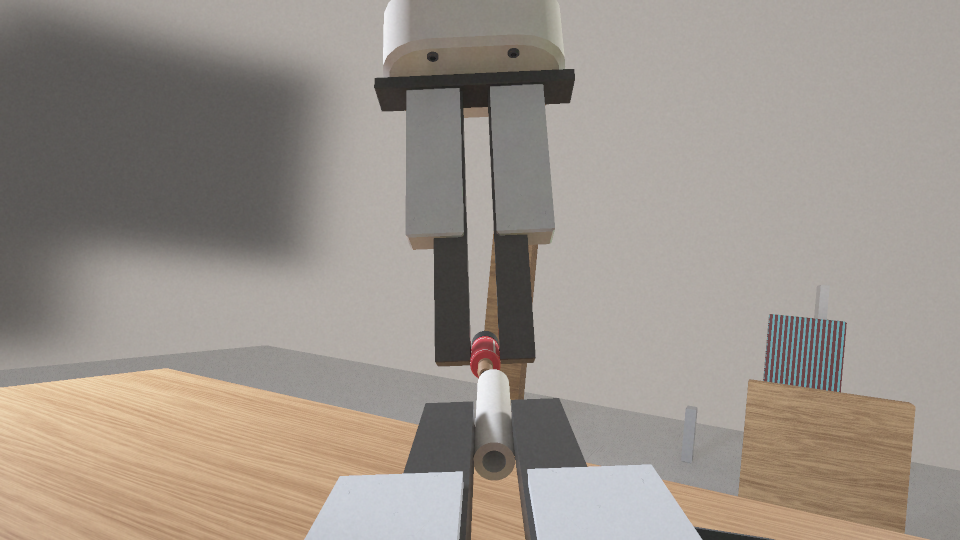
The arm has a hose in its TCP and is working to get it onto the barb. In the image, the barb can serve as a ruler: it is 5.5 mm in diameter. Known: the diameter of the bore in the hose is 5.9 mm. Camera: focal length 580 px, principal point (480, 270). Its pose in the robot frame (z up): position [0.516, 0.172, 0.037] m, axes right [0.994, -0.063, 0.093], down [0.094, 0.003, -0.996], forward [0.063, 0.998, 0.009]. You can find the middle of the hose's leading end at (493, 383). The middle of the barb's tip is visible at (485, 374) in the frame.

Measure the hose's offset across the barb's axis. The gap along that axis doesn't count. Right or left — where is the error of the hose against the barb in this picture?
Right

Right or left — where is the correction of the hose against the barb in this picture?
Left

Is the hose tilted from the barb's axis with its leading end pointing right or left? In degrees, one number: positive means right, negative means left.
1

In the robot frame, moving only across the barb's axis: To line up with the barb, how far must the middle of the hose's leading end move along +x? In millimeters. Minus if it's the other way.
-2.6

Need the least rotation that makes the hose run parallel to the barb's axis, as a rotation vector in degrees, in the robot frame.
[-6, 0, 0]

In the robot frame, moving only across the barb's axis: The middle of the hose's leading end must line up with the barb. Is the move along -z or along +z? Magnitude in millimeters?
0.0 mm

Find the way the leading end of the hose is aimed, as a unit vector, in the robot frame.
[0.06, 0.98, 0.21]

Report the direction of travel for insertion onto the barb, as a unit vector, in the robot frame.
[0.06, 0.99, 0.10]

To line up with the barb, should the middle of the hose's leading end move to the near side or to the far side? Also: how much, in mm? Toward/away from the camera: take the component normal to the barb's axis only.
0.3 mm to the near side

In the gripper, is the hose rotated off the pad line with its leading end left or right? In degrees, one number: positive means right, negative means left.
1

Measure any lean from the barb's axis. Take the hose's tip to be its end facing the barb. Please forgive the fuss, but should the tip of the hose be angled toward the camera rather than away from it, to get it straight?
No

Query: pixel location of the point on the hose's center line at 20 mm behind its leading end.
(493, 410)

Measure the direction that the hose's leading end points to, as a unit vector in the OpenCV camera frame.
[0.02, -0.20, 0.98]

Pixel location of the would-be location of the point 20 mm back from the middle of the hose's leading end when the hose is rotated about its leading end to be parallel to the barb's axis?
(494, 403)

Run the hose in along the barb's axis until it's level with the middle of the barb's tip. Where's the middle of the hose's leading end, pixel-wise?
(492, 375)

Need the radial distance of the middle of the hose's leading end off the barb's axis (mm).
2.6
